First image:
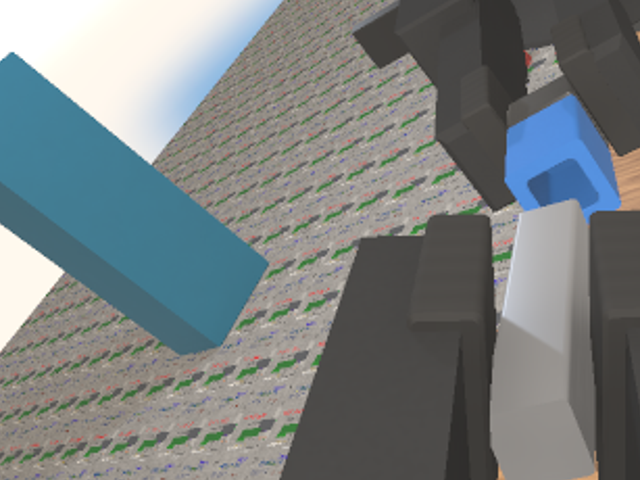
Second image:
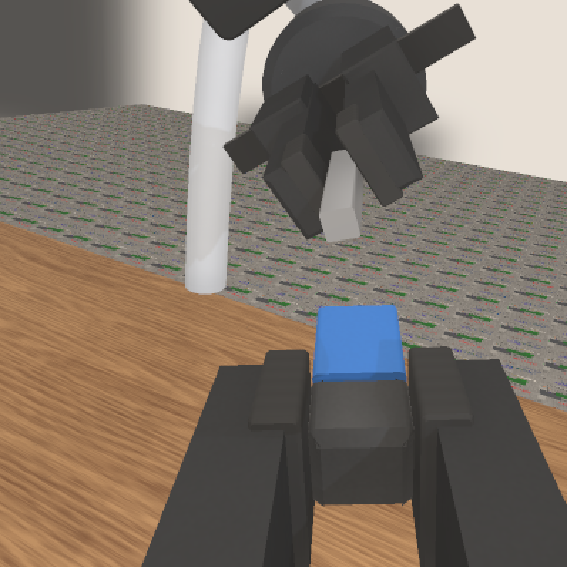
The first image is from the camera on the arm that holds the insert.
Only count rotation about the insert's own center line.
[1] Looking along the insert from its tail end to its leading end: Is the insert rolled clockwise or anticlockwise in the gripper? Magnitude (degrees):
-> 18 deg anticlockwise
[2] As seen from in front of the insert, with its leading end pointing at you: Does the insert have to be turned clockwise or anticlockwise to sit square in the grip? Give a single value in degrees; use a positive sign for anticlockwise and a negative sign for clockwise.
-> 18
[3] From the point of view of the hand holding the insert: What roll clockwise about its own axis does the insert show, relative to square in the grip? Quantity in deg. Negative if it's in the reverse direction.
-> -18
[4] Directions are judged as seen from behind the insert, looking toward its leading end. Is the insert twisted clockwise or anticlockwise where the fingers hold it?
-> Anticlockwise
